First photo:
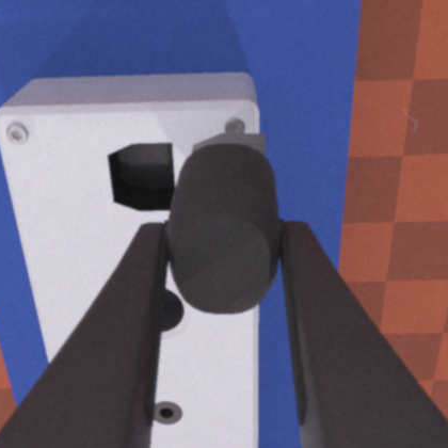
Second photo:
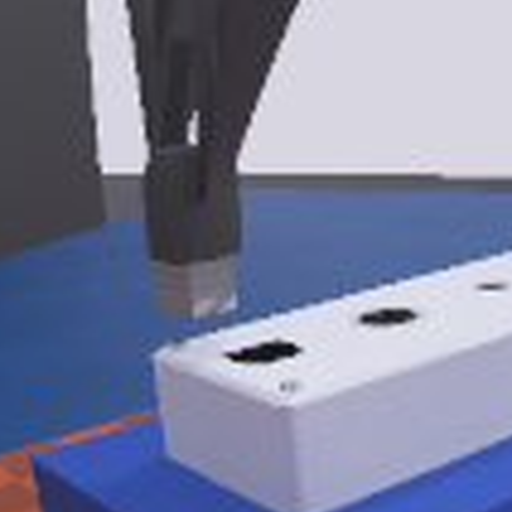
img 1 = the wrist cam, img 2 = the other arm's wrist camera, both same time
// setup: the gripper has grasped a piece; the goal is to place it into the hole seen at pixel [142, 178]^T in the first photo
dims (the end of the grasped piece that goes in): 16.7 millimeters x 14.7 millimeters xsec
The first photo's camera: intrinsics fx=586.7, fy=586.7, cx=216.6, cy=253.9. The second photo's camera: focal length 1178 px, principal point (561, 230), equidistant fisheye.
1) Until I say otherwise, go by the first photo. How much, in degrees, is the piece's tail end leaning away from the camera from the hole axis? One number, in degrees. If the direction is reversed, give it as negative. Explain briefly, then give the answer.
Tip at (228, 170)
30 mm back along its center line: (224, 241)
If it were straight, that would be at (230, 238)
The difference has a component of 3.9 px away from the camera
At about 5.24 px/mm, that's 3.9 / 5.24 = 0.7 mm
Its tail end leans asin(0.7 / 30) = 1° that way, so its tip points towards the camera
Answer: 1

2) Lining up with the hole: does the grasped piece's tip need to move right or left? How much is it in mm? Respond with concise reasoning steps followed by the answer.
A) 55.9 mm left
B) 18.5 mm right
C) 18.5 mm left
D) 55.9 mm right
Tip at (228, 170), hole at (142, 178)
Gap along the axis ≈ 8.5 mm
Pushed straight in, it lands at (228, 156)
Its miss has a component of 81.8 px right
Scale that way ≈ 4.42 px/mm
Offset = 81.8 / 4.42 = 18.5 mm
Answer: C

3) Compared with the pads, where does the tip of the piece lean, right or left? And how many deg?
Right, 2°

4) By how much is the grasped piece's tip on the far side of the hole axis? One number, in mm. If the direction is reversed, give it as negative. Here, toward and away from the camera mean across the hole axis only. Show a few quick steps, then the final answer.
The first photo: tip at (228, 170), hole at (142, 178)
The second photo: tip at (199, 308), hole at (265, 353)
Let g be the gap along the axis, d the offset away from the first photo's camera, and s the offset to the right in the first photo
s ≈ 18.5 mm
In the first photo it looks -7.2 mm out along the axis: 0.41 g + 0.9 d - 0.15 s = -7.2
In the second photo it looks 12.1 mm out along the axis: 0.96 g + 0.1 d + 0.26 s = 12.1
Solving: g = 8.5 mm, d = -8.8 mm
Answer: -8.8

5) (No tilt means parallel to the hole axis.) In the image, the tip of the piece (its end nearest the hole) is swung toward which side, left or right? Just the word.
right

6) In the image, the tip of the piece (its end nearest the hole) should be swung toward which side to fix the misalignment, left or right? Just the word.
left

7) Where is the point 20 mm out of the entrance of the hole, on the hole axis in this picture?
(130, 217)

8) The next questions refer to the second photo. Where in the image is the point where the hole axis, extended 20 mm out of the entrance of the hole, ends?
(256, 268)

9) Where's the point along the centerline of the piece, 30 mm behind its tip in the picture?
(190, 184)

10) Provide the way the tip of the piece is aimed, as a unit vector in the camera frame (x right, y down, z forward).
[0.01, 0.98, 0.21]

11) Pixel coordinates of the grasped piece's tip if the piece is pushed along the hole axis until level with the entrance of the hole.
(203, 342)

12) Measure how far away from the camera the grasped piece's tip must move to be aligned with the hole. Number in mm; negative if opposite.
-14.6
